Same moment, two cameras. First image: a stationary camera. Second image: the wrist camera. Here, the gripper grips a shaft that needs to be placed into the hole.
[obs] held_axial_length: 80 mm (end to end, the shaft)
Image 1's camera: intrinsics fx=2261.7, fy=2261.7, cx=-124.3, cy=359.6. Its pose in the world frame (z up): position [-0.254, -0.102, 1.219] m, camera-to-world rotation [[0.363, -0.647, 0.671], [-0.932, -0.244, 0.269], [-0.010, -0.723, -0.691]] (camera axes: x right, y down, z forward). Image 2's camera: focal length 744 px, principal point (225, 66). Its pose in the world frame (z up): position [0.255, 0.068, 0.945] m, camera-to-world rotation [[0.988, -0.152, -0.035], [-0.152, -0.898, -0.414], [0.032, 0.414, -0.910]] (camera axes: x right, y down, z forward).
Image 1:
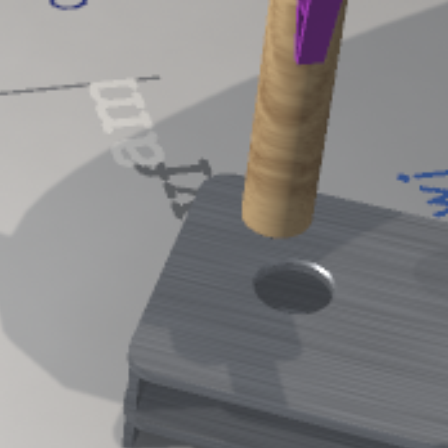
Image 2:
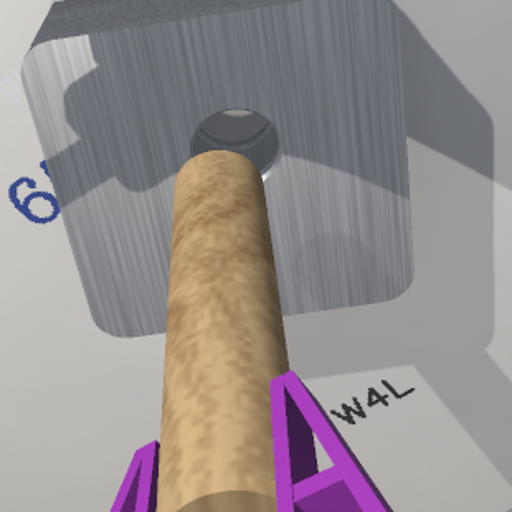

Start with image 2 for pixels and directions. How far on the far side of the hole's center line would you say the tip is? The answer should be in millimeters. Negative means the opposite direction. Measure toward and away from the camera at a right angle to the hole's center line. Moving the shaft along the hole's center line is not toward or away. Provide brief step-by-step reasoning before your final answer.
Image 2: tip at (218, 185), hole at (236, 149)
Image 1: tip at (276, 218), hole at (294, 286)
Let g be the gap along the axis, d the offset away from image 2's camera, and s the offset to the right in image 2
s ≈ -4.8 mm
In image 2 it looks 7.7 mm out along the axis: 0.51 g + 0.86 d + 0.02 s = 7.7
In image 1 it looks 18.3 mm out along the axis: 0.75 g - 0.15 d + 0.64 s = 18.3
Solving: g = 27.1 mm, d = -7.0 mm
=> -7.0

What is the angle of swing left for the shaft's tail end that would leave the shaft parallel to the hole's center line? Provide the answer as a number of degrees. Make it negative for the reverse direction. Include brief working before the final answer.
Tip at (218, 185)
50 mm back along its center line: (226, 356)
If it were straight, that would be at (226, 356)
The difference has a component of 0.0 px right
At about 6.11 px/mm, that's 0.0 / 6.11 = 0.0 mm
Its tail end leans asin(0.0 / 50) = 0° that way
=> 0

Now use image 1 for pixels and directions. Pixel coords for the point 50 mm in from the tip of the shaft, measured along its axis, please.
(297, 75)

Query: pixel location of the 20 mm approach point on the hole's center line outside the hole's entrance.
(302, 234)

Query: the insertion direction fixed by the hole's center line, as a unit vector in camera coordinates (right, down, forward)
[0.01, 0.72, 0.69]

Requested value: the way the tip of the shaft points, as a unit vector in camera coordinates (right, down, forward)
[0.01, 0.72, 0.69]

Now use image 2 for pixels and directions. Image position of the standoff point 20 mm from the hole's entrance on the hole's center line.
(240, 193)

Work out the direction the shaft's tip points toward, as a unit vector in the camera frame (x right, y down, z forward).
[-0.03, -0.41, 0.91]

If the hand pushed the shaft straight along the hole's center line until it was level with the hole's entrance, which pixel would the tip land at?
(216, 127)

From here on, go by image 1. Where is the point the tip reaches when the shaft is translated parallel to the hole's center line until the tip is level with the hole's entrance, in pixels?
(266, 288)
